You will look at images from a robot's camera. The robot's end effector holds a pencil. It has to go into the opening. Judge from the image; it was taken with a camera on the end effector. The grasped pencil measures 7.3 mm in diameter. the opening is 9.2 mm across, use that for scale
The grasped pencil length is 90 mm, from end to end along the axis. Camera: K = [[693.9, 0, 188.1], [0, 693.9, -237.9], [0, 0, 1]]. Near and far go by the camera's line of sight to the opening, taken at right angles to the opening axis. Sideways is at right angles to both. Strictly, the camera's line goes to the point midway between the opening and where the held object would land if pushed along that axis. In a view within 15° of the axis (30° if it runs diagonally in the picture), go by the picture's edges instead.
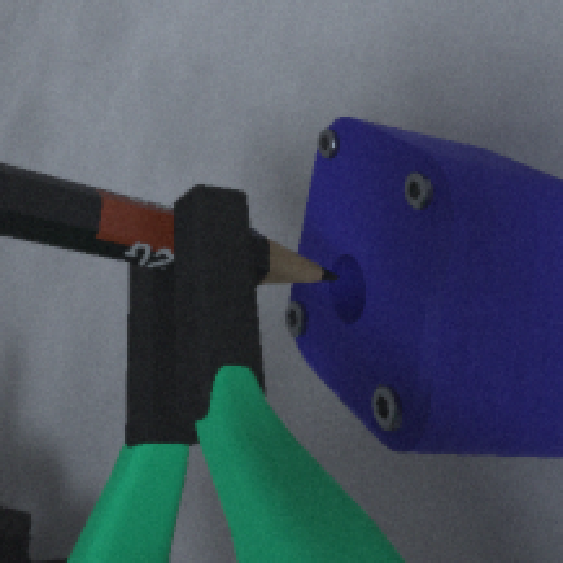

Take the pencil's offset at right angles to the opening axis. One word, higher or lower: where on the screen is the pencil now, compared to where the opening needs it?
higher

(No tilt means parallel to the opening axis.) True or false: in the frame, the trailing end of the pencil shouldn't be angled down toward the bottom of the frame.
False

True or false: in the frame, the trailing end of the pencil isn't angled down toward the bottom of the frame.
True

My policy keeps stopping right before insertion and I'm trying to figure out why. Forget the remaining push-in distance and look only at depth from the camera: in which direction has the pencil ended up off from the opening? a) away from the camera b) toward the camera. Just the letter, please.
b

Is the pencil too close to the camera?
Yes.

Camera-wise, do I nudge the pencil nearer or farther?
farther

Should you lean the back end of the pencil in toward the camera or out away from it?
away

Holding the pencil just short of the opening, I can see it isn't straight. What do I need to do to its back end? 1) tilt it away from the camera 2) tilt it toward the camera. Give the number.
1
